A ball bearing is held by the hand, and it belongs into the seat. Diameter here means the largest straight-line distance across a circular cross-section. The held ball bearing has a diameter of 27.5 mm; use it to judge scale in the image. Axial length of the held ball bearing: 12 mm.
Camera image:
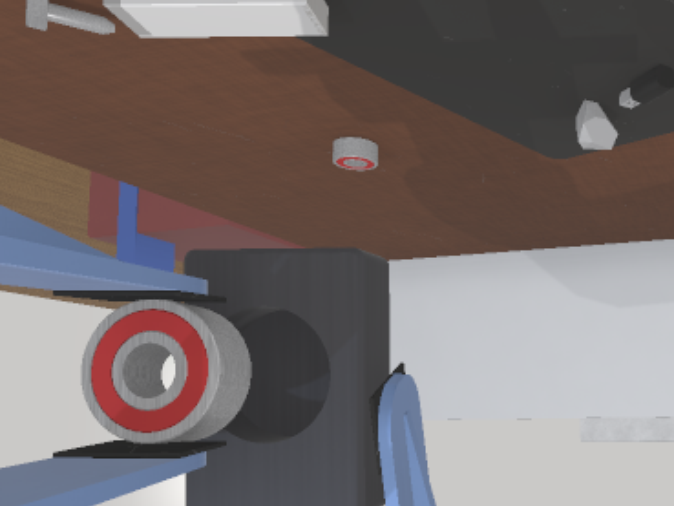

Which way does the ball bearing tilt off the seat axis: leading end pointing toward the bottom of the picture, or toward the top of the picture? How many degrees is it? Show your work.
Leading end at (186, 373)
10 mm back along its center line: (155, 370)
If it were straight, that would be at (154, 375)
The difference has a component of 4.4 px toward the top of the picture
At about 5.25 px/mm, that's 4.4 / 5.25 = 0.8 mm
Its rear end leans asin(0.8 / 10) = 5° that way, so its leading end points toward the bottom of the picture
So: 5° down
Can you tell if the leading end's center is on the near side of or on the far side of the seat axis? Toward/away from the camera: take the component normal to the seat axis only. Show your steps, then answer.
Leading end at (186, 373), seat at (263, 374)
Gap along the axis ≈ 2.6 mm
Pushed straight in, it lands at (193, 373)
Its miss has a component of 70.0 px to the far side
Scale that way ≈ 4.65 px/mm
Offset = 70.0 / 4.65 = 15.1 mm
So: far side
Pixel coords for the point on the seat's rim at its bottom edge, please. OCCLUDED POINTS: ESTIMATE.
(268, 443)
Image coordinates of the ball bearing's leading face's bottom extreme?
(187, 441)
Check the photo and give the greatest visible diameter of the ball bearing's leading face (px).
136
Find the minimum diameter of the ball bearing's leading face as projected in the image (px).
127
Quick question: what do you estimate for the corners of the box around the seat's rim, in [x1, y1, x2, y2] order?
[198, 306, 329, 442]
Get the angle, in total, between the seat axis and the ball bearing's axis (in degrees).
5
